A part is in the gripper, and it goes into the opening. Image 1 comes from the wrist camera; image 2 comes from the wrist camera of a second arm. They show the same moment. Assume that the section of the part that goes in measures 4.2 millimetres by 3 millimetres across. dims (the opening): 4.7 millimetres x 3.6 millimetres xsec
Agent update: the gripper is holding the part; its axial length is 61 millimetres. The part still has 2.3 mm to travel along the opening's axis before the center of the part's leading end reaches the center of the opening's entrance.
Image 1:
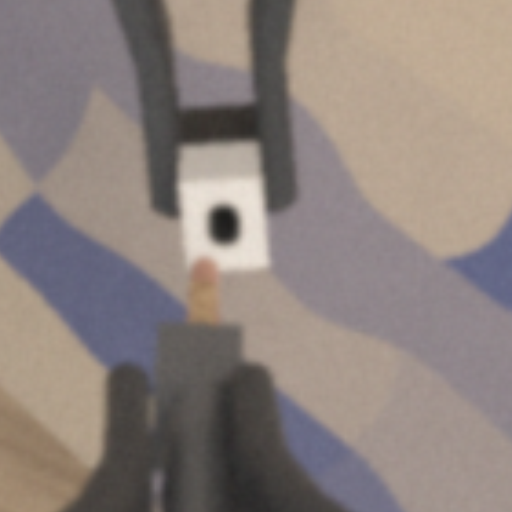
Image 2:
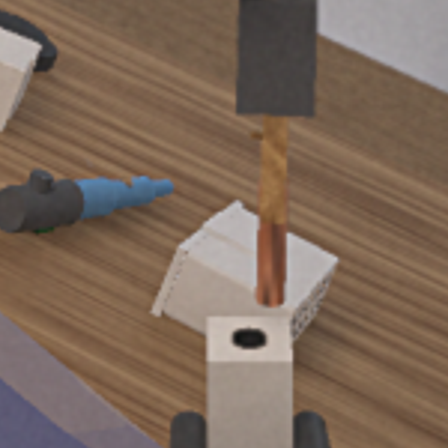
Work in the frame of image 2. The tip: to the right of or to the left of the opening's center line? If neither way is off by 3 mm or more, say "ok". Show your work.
Tip at [270, 298], opening at [249, 338]
Gap along the axis ≈ 2.3 mm
Pushed straight in, it lands at [270, 319]
Its miss has a component of 21.1 px right
Scale that way ≈ 9.87 px/mm
Offset = 21.1 / 9.87 = 2.1 mm
Final answer: ok
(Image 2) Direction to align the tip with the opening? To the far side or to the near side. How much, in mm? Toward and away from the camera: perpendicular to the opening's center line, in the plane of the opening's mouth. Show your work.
Image 2: tip at [270, 298], opening at [249, 338]
Image 1: tip at [205, 275], opening at [224, 225]
Let g be the gap along the axis, d the offset away from image 2's camera, and s the offset to the right in image 2
s ≈ 2.1 mm
In image 2 it looks 4.0 mm out along the axis: 0.9 g + 0.45 d = 4.0
In image 1 it looks 4.9 mm out along the axis: 0.37 g + 0.93 d + 0.01 s = 4.9
Solving: g = 2.3 mm, d = 4.3 mm
Final answer: Near side, 4.3 mm
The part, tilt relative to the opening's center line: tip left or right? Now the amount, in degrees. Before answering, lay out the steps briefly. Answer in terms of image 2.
Tip at [270, 298]
30 mm back along its center line: [278, 16]
If it were straight, that would be at [272, 14]
The difference has a component of 5.8 px right
At about 10.1 px/mm, that's 5.8 / 10.1 = 0.6 mm
Its rear end leans asin(0.6 / 30) = 1° that way, so its tip points left
Final answer: Left, 1°
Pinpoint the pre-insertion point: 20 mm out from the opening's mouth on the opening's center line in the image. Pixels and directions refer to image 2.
[250, 147]
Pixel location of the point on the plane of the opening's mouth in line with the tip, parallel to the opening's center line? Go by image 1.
[205, 266]
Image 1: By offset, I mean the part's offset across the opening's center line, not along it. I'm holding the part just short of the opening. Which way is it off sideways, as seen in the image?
Left.
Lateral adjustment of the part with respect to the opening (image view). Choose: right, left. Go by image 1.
Right
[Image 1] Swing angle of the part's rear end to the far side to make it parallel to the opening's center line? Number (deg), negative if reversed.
1
